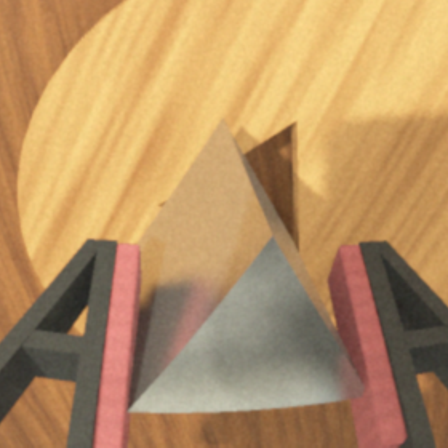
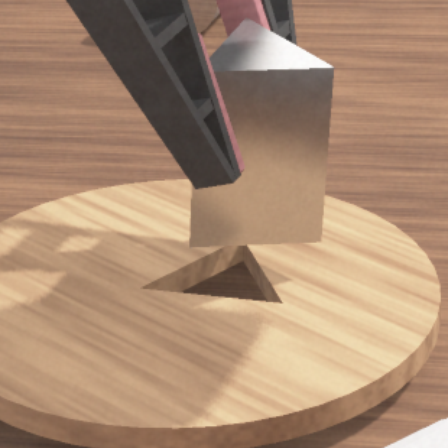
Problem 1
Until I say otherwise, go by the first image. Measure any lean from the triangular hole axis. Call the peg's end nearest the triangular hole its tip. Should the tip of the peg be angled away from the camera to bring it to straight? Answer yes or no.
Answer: no
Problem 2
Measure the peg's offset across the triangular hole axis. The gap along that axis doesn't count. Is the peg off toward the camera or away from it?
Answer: toward
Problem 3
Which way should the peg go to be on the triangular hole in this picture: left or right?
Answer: right
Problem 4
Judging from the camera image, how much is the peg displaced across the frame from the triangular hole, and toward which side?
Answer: 5 mm toward the left
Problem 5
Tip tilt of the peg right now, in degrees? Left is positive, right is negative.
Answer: +4°
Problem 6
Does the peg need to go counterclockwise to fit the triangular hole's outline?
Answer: No
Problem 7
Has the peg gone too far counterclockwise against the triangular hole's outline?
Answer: Yes
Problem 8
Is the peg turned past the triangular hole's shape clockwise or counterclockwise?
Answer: counterclockwise
